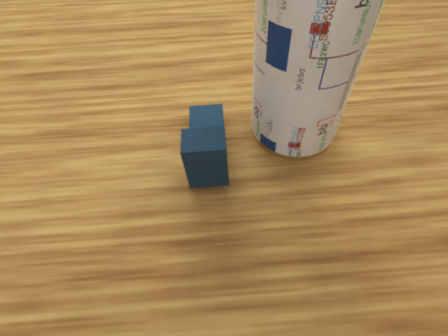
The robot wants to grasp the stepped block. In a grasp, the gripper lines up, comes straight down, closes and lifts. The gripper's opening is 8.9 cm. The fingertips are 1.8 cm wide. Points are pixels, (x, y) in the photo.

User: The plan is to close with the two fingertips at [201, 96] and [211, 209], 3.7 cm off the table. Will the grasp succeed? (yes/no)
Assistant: yes
